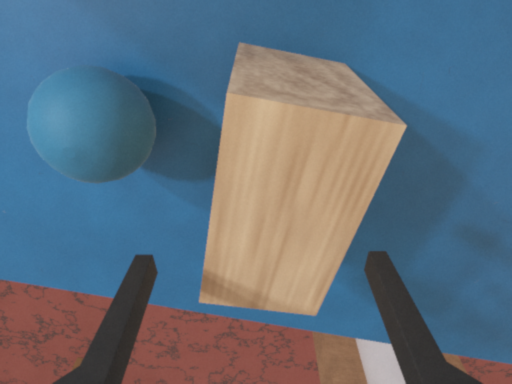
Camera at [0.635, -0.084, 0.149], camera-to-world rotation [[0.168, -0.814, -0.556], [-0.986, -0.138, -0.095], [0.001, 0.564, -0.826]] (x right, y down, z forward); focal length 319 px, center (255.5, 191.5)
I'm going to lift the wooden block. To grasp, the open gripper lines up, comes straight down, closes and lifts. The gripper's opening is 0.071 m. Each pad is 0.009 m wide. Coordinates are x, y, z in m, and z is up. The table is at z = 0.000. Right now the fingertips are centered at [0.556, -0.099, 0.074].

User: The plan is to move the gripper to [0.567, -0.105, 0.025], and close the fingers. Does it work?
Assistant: Yes.
